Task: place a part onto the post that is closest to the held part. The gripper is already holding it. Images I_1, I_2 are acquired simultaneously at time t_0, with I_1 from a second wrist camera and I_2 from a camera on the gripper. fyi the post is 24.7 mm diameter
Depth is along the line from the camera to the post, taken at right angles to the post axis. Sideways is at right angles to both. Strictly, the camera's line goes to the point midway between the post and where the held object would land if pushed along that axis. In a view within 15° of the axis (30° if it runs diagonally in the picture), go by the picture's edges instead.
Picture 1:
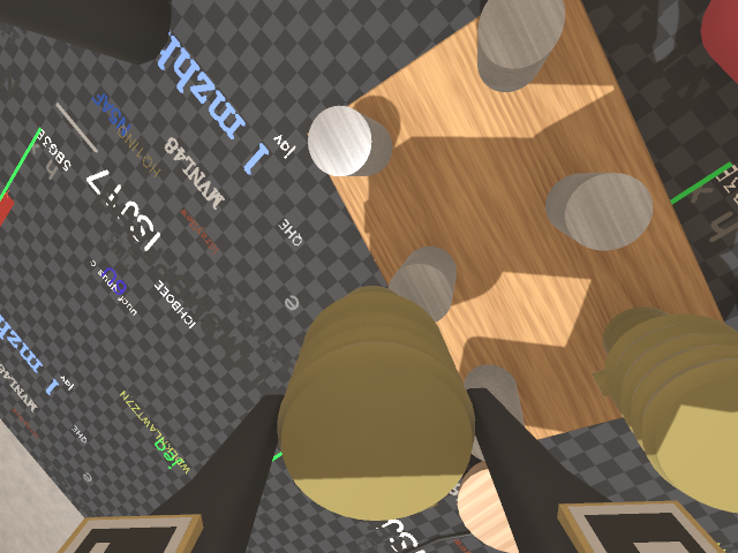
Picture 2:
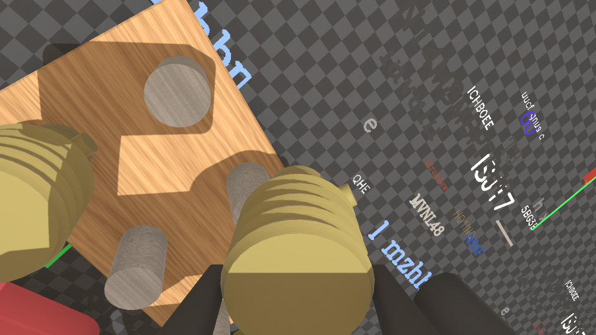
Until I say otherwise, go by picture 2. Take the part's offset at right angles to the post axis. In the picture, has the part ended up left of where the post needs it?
No

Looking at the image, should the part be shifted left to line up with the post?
Yes

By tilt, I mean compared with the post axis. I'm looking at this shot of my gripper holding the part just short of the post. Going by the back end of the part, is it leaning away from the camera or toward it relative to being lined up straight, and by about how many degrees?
Toward the camera, 7°

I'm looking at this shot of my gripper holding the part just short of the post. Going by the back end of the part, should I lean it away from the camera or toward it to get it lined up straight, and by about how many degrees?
Away from the camera, 7°

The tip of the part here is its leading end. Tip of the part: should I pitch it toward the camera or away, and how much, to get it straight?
Toward, 7°

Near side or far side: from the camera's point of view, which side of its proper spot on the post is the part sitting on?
Near side

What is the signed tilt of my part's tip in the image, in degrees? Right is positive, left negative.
14°

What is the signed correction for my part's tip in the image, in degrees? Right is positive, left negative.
-14°
